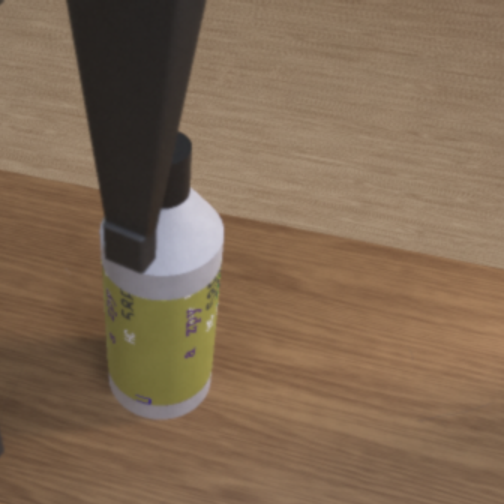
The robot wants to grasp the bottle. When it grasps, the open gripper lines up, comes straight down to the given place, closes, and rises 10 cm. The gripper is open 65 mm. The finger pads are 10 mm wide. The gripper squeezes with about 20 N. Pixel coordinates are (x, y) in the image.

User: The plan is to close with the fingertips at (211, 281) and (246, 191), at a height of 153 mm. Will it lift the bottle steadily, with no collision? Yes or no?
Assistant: No
